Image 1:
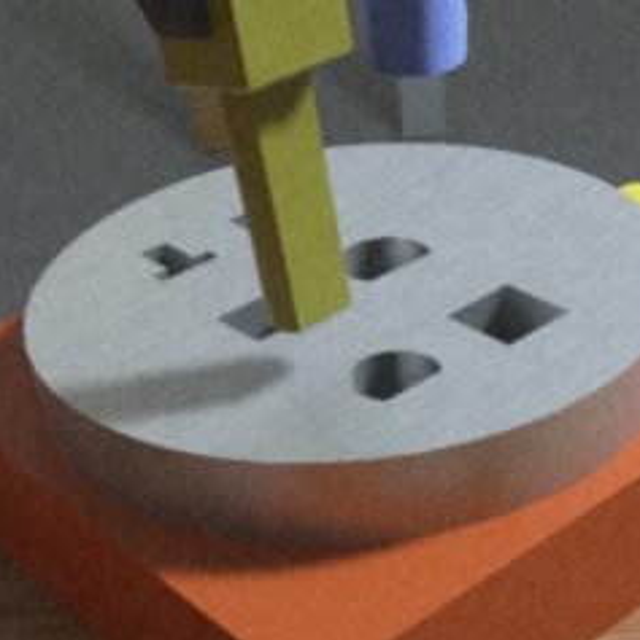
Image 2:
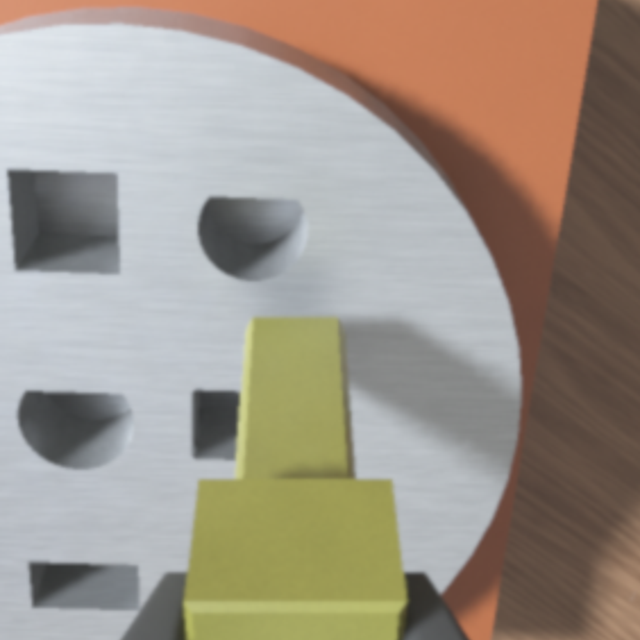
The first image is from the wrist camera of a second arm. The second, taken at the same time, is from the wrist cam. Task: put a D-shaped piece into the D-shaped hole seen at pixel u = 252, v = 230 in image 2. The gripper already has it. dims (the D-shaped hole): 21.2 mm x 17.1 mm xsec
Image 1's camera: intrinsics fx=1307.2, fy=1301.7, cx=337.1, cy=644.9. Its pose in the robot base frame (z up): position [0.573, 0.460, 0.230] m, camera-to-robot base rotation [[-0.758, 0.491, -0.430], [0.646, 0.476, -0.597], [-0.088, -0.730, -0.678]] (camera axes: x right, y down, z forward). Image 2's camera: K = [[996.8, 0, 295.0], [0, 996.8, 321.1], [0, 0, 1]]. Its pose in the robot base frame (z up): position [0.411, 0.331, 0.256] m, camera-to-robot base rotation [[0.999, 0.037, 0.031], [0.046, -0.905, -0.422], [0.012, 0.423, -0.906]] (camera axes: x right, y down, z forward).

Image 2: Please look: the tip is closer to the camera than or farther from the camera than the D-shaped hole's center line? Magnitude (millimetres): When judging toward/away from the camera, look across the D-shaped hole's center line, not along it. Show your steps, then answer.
Image 2: tip at (295,339), D-shaped hole at (252,230)
Image 1: tip at (311,315), D-shaped hole at (395,374)
Let g be the gap along the axis, d the offset away from image 2's camera, and s the offset to the right in image 2
s ≈ 8.5 mm
In image 2 it looks 19.7 mm out along the axis: 0.34 g + 0.94 d - 0.06 s = 19.7
In image 1 it looks 14.3 mm out along the axis: 0.86 g + 0.39 d - 0.34 s = 14.3
Solving: g = 12.2 mm, d = 17.1 mm
So: Farther, 17.1 mm
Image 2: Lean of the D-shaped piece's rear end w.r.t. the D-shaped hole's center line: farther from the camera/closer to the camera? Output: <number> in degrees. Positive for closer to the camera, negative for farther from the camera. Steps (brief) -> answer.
Tip at (295,339)
50 mm back along its center line: (295,534)
If it were straight, that would be at (299,493)
The difference has a component of 43.5 px farther from the camera
At about 5.71 px/mm, that's 43.5 / 5.71 = 7.6 mm
Its rear end leans asin(7.6 / 50) = 9° that way, so its tip points closer to the camera
So: -9
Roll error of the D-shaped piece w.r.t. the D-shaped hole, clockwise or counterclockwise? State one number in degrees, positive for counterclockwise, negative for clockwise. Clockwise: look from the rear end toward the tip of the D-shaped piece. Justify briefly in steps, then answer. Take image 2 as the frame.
Across its tip, its midline runs from (247,339) to (343,339)
Matched to the D-shaped hole, that would run from (247,337) to (343,341)
So it's rolled about 3° counterclockwise
So: 3
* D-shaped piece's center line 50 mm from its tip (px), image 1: (262,80)
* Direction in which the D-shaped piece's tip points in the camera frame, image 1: [0.18, 0.80, 0.58]
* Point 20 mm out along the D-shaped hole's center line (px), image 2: (249,269)
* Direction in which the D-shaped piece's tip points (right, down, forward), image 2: [0.00, -0.56, 0.83]
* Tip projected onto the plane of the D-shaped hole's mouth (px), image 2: (294,312)
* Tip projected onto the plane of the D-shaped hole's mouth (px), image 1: (316,364)
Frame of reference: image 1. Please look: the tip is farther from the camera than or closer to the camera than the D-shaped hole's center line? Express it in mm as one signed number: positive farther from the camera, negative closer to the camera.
7.7
